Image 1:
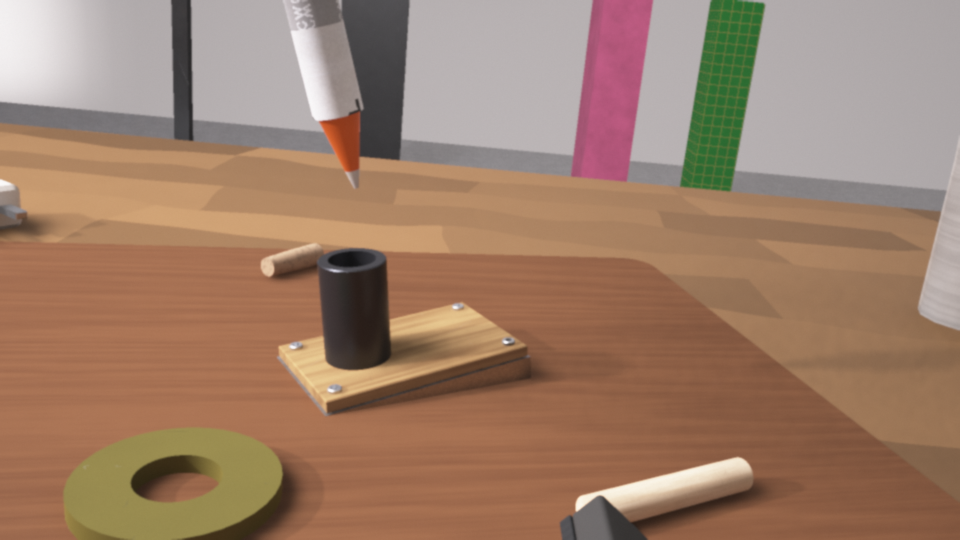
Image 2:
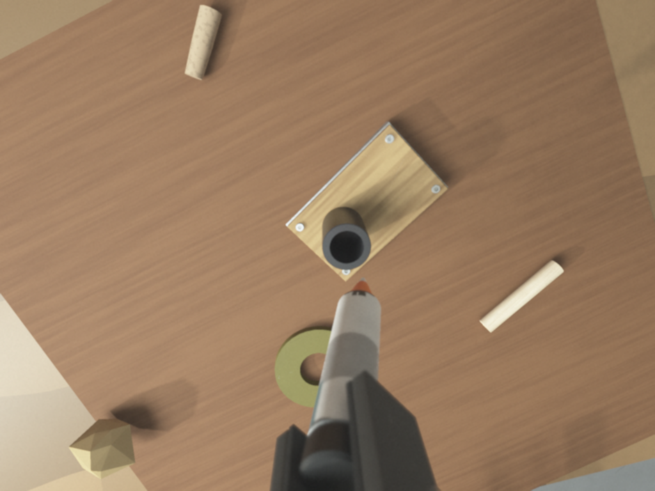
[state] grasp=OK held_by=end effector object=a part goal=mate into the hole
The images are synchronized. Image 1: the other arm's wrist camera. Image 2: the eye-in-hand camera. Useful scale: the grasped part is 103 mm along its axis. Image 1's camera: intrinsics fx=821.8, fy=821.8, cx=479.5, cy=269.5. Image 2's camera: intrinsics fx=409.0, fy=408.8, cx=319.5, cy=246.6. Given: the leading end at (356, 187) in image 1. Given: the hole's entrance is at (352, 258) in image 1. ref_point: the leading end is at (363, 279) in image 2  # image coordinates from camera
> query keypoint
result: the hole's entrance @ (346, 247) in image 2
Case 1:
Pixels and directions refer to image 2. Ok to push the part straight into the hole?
No. Tilt the part's rear end 10° to the right, pivoting on its leading end. Shift the part 4.5 mm to the left and 6.8 mm nearer to the camera. Then slide it straight in.
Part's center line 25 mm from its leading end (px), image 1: (339, 118)
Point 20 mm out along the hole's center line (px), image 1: (348, 207)
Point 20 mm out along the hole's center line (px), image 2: (349, 260)
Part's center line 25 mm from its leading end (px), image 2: (359, 306)
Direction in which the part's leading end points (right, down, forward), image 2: [0.16, -0.37, 0.91]
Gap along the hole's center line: 29.1 mm
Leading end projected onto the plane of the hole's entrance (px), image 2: (357, 257)
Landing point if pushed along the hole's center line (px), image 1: (361, 265)
